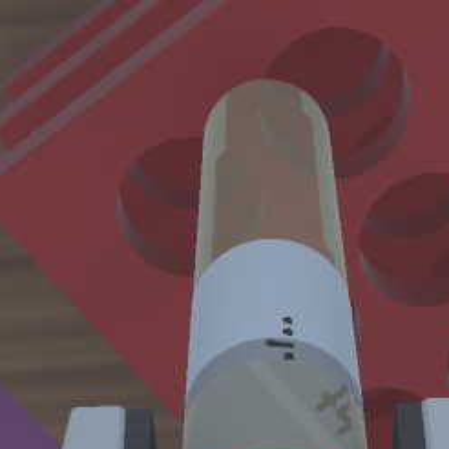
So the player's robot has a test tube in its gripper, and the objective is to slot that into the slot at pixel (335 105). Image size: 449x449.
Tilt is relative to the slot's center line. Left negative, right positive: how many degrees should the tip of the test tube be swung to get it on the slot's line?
-2°

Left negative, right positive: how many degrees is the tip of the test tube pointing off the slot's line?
2°

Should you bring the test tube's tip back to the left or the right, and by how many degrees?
The left, 2°

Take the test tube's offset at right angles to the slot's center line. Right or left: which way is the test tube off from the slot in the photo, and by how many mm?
Left, 9.0 mm

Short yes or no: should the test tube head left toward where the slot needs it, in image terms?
No

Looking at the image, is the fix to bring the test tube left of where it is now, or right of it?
The fix is to bring it right.
